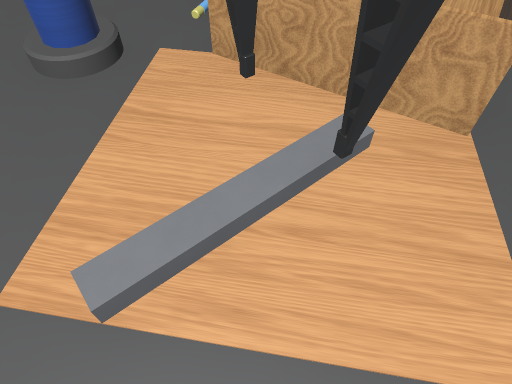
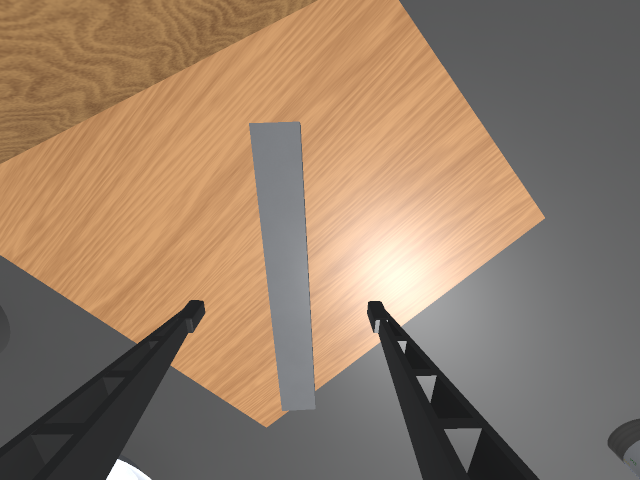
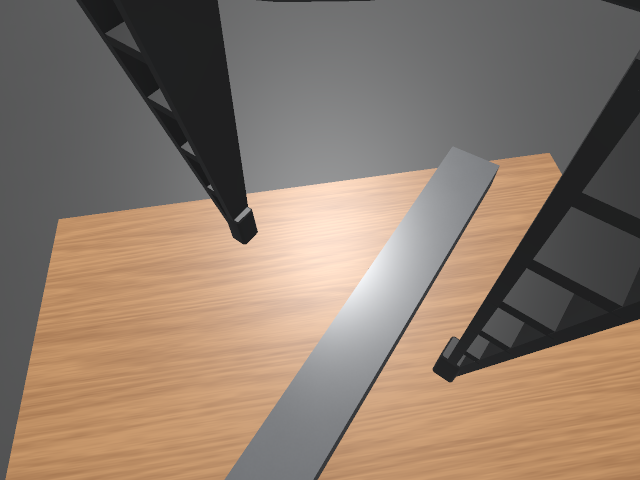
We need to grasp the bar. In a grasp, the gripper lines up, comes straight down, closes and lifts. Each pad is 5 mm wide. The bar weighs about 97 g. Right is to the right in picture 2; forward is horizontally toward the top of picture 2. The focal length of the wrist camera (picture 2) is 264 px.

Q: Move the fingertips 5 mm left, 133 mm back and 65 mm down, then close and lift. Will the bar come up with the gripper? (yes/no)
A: yes

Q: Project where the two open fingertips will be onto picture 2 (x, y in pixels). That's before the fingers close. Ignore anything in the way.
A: (250, 394) and (337, 394)

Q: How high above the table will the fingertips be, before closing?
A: 6 mm
